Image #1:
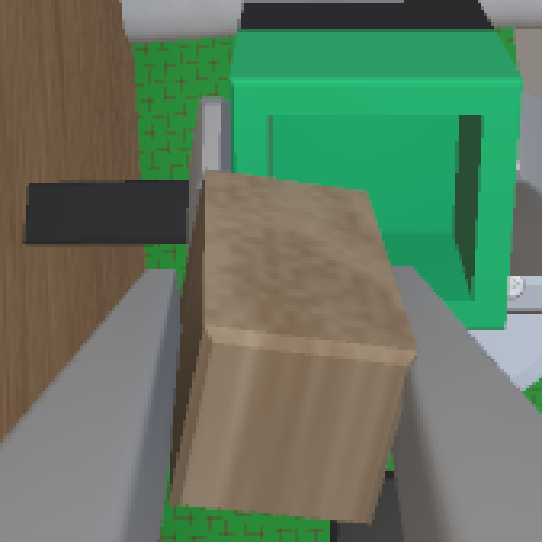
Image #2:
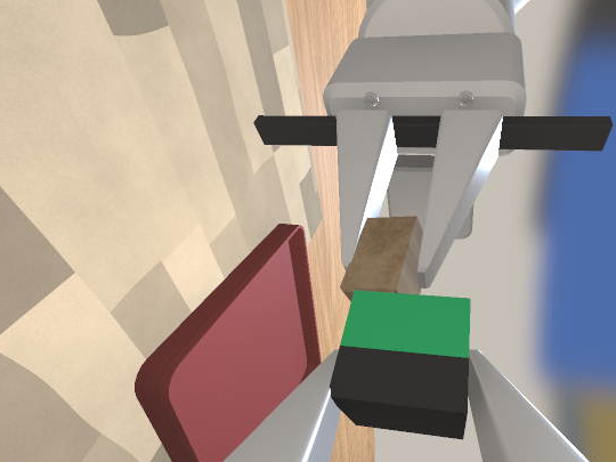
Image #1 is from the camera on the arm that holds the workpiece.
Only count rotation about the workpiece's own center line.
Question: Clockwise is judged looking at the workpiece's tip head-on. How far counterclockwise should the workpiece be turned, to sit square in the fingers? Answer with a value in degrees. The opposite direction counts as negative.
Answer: -11
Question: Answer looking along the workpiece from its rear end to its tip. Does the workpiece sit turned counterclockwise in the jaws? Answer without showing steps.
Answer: No
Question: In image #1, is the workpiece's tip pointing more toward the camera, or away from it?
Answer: Away
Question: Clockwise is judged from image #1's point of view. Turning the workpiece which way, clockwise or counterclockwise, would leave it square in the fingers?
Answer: Counterclockwise
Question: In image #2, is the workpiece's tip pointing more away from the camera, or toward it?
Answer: Toward
